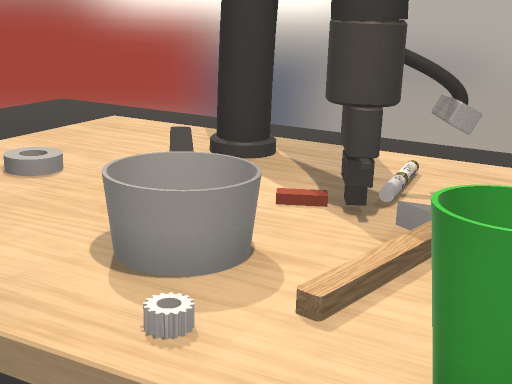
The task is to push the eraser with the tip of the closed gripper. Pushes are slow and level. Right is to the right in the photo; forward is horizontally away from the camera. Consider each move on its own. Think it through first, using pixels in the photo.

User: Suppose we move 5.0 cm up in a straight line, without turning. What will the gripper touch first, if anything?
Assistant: Path of the gripper's tip: (354, 201) to (358, 153)
Height above the table: 0.6 cm to 5.5 cm
Nothing is in the way.
Answer: Nothing

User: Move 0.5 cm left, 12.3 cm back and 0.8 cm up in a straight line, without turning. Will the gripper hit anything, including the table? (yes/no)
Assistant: Path of the gripper's tip: (354, 201) to (370, 235)
Height above the table: 0.6 cm to 1.4 cm
Nothing is in the way.
Answer: no

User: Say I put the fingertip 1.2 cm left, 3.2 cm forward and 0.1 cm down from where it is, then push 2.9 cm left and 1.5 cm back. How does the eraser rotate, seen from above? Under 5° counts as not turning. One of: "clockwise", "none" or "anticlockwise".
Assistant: Center of mass: (301, 197)
Path: (339, 193) to (313, 197)
The line of the push goes through the center of mass.
The fingertip meets that side 59° from head-on, so it slides along it, and the force ends up left of the center of mass.
That turns it clockwise.
Answer: clockwise

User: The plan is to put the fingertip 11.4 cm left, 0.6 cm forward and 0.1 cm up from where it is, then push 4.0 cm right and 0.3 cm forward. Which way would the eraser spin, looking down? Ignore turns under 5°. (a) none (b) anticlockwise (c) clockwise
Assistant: Center of mass: (301, 197)
Path: (242, 195) to (280, 195)
The line of the push goes through the center of mass.
That leaves almost no lever to turn it.
Answer: a

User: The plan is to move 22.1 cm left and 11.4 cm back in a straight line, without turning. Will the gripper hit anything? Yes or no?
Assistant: Path of the gripper's tip: (354, 201) to (113, 233)
Height above the table: 0.6 cm to 0.6 cm
After 1.9 cm, a finger hits the eraser at (327, 194).
Answer: Yes

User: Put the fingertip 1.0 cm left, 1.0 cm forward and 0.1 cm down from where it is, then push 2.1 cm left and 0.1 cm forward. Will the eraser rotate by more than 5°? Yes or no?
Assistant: Center of mass: (301, 197)
Path: (343, 200) to (323, 199)
Looking along the push, its line passes 0.2 cm right of the center of mass.
That leaves almost no lever to turn it.
Answer: No

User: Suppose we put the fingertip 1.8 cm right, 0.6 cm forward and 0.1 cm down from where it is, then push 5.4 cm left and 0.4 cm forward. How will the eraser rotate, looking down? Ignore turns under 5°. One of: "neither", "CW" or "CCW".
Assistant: Center of mass: (301, 197)
Path: (371, 202) to (318, 199)
The line of the push goes through the center of mass.
That leaves almost no lever to turn it.
Answer: neither

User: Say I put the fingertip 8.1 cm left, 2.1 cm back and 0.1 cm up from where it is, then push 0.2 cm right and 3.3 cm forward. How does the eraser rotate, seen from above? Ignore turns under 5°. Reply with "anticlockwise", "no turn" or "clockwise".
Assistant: Center of mass: (301, 197)
Path: (276, 204) to (277, 194)
Looking along the push, its line passes 2.5 cm left of the center of mass.
Pushing on the left turns it clockwise.
Answer: clockwise
